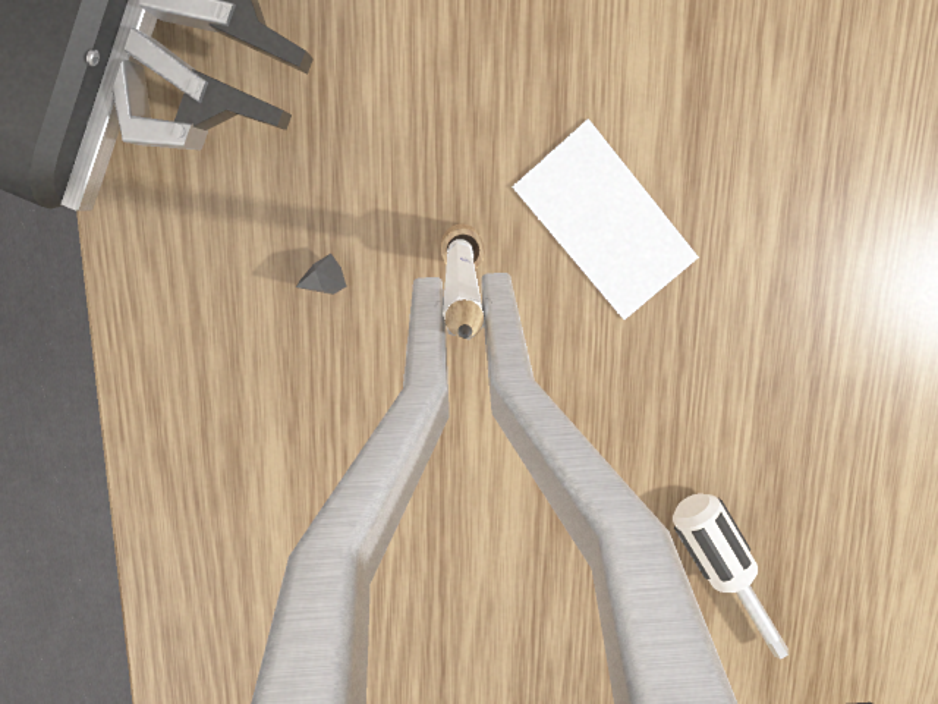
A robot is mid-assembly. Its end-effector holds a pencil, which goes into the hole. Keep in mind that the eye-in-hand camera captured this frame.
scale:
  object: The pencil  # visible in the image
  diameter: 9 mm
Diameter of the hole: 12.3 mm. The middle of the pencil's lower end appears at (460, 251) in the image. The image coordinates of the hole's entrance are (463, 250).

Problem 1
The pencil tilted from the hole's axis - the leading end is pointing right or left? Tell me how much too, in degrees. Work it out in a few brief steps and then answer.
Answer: Leading end at (460, 251)
50 mm back along its center line: (461, 270)
If it were straight, that would be at (463, 268)
The difference has a component of 2.2 px left
At about 3.4 px/mm, that's 2.2 / 3.4 = 0.6 mm
Its back end leans asin(0.6 / 50) = 1° that way, so its leading end points right
Answer: right, 1°
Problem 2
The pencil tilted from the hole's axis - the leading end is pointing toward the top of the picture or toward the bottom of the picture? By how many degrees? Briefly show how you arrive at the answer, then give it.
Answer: Leading end at (460, 251)
50 mm back along its center line: (461, 270)
If it were straight, that would be at (463, 268)
The difference has a component of 2.3 px toward the bottom of the picture
At about 3.4 px/mm, that's 2.3 / 3.4 = 0.7 mm
Its back end leans asin(0.7 / 50) = 1° that way, so its leading end points toward the top of the picture
Answer: up, 1°
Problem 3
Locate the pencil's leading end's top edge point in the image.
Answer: (459, 242)
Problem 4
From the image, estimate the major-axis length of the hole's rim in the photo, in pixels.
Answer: 33 px
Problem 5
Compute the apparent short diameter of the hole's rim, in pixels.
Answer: 33 px
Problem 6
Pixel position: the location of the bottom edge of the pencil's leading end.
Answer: (460, 261)
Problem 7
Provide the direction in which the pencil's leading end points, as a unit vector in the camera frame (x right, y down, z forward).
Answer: [-0.02, -0.25, 0.97]
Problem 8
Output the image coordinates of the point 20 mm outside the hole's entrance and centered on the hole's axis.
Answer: (464, 256)
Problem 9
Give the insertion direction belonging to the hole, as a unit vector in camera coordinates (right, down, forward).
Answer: [-0.03, -0.23, 0.97]
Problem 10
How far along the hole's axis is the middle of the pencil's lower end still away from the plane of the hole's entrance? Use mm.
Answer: Hard to tell when looking along the axis: about 0 to 13 mm. A look from the side would help.
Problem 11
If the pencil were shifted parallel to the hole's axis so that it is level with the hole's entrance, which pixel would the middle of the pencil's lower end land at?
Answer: (459, 249)
